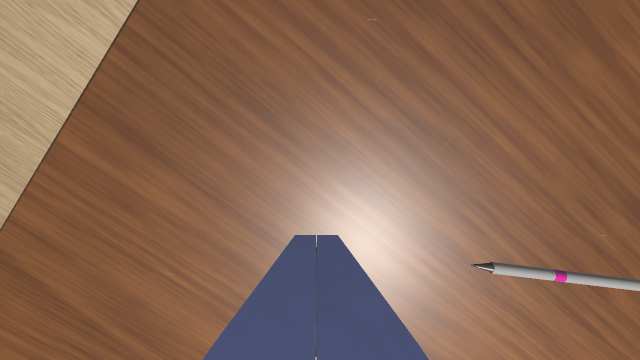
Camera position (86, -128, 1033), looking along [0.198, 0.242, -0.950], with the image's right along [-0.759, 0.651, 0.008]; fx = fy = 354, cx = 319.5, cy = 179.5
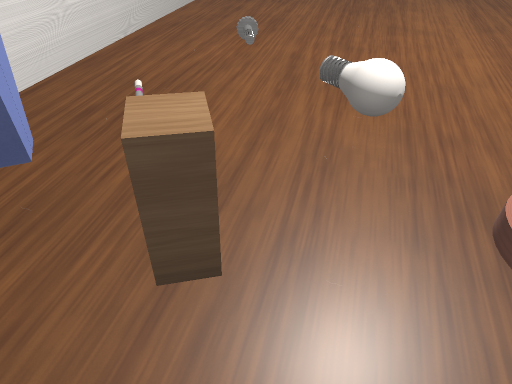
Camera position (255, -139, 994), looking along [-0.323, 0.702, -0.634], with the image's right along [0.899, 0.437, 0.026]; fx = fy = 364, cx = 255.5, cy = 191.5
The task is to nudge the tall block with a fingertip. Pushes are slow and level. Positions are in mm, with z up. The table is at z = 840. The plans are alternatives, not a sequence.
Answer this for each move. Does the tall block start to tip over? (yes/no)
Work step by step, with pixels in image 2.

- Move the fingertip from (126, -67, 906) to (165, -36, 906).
Center of mass: (178, 194)
Path: (41, 166) to (166, 154)
The push is 66 mm up, and the edge of the base is 17 mm past the center of mass.
Tipping takes table friction over about 0.3, and most tables have more.
Answer: yes

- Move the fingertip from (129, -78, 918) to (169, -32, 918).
Center of mass: (178, 194)
Path: (10, 158) to (177, 128)
The push is 78 mm up, and the edge of the base is 17 mm past the center of mass.
Tipping takes table friction over about 0.2, and most tables have more.
Answer: yes
